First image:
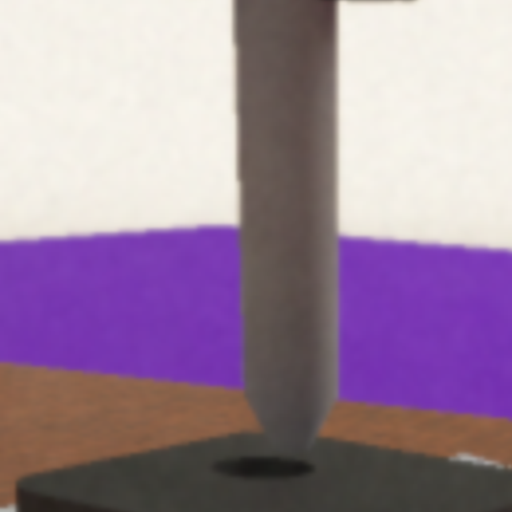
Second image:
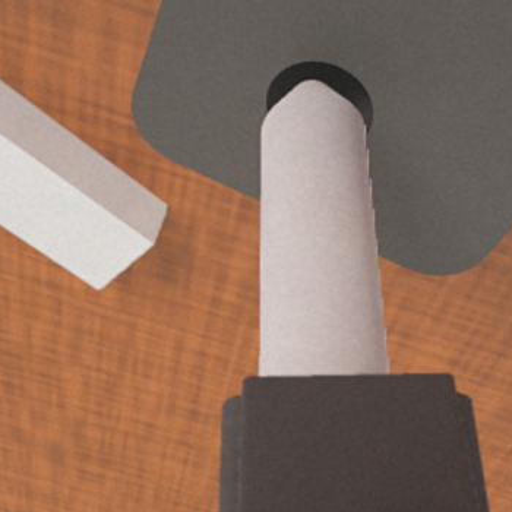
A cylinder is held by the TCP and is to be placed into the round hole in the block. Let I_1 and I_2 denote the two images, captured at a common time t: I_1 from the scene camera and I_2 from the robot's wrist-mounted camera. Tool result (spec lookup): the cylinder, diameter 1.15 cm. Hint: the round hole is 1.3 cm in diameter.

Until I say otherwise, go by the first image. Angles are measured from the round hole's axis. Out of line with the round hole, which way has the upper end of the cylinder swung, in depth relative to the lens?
Toward the lens
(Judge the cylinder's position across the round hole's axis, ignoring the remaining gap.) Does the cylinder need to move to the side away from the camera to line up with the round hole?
Yes
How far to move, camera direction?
1 mm away from the camera.
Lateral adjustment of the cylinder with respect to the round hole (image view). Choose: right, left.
Left
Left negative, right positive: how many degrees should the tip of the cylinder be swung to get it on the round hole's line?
-2°
